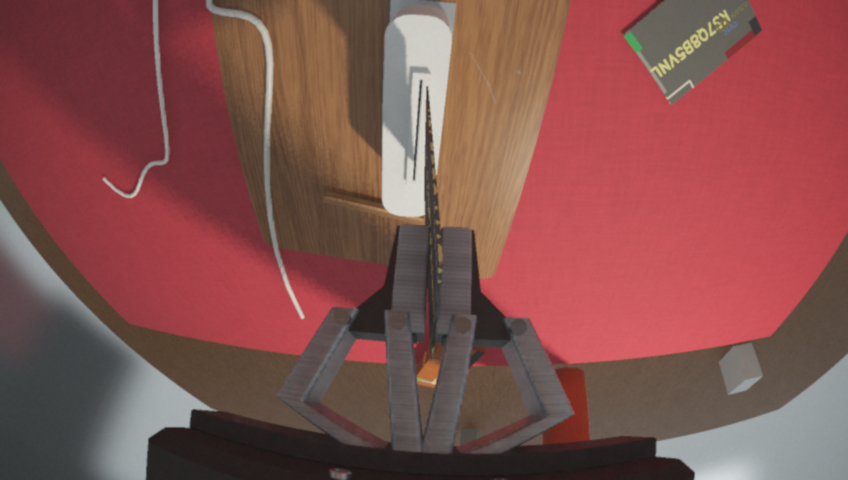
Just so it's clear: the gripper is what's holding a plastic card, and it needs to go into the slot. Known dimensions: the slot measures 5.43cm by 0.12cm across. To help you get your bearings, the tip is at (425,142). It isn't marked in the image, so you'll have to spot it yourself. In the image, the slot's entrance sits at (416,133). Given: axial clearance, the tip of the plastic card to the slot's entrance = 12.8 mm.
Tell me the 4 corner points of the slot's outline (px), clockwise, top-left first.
(419,82), (422,82), (414,178), (412,178)

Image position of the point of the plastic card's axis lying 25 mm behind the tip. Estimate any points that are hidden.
(427,178)

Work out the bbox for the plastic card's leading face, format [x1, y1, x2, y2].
[423, 89, 428, 186]

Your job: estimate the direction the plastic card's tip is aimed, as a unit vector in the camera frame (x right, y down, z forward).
[-0.03, -0.76, 0.65]

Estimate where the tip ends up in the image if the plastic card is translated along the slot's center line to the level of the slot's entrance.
(426,129)

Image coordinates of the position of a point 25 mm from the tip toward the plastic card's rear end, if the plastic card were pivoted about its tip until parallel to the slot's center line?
(423,173)

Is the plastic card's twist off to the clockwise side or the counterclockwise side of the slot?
counterclockwise

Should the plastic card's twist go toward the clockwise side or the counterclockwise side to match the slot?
clockwise

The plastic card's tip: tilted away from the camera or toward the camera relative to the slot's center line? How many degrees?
4° toward

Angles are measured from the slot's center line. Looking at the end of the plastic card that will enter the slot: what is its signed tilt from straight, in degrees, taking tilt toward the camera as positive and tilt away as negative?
4°

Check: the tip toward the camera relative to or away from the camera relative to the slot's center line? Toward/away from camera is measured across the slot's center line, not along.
Toward

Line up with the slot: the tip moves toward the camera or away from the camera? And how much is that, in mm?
3.0 mm away

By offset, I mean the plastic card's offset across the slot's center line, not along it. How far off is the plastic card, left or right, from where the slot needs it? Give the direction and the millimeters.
4.3 mm right

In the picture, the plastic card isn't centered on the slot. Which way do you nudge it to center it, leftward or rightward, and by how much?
Leftward, 4.3 mm

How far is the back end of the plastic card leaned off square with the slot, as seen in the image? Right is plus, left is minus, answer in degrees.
4°

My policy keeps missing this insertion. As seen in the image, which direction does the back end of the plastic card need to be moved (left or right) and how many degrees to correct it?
Left, 4 degrees

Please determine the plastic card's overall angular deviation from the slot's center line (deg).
6

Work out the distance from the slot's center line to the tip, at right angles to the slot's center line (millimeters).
5.3
